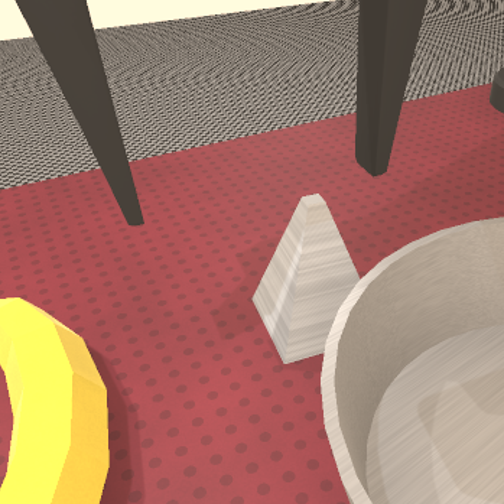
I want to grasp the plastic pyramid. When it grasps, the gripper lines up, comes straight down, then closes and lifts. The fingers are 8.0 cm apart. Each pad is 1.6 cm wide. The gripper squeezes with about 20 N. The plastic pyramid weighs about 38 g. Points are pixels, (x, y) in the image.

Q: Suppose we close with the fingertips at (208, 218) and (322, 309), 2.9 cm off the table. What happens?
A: It slips out as the fingers close.
